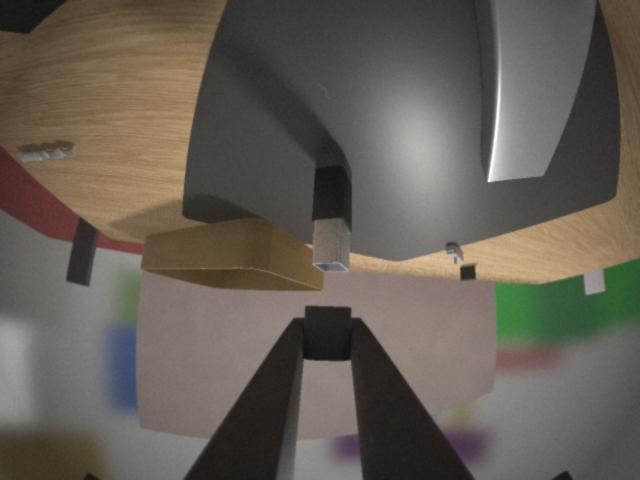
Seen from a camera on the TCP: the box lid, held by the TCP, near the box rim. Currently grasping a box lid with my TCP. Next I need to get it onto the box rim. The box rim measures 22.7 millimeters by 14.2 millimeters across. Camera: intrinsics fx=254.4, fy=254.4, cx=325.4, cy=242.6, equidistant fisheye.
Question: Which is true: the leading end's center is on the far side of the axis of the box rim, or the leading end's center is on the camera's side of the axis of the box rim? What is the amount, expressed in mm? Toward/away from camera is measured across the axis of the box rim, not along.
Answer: Can't tell exactly from this view: somewhere between 7.0 mm to the camera's side and 4.0 mm to the far side. I'd look again from closer, or from another side.

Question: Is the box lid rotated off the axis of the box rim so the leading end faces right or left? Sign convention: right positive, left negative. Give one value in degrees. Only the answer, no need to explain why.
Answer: 0

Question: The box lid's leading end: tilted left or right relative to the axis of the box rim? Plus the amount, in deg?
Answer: 0°

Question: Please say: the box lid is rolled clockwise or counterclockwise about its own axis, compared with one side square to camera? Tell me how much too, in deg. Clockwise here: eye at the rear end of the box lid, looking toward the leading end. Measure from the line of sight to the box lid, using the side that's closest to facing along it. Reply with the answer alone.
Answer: 0°

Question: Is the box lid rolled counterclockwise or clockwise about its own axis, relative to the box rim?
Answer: clockwise

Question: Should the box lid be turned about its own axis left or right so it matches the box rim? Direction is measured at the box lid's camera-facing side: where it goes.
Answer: left

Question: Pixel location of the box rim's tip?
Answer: (331, 267)

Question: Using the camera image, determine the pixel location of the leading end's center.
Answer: (328, 307)

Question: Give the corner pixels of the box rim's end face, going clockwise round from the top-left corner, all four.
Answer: (310, 263), (339, 262), (350, 271), (324, 272)

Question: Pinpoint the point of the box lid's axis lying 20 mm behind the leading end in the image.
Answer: (326, 349)

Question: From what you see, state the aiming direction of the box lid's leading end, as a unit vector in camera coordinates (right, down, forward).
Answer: [0.03, -0.95, 0.30]

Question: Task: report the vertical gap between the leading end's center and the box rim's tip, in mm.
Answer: 20.1 mm

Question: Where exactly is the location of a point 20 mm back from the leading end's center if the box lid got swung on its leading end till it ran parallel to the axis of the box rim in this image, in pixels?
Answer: (326, 349)

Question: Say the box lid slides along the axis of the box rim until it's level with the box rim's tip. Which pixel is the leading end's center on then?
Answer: (329, 266)
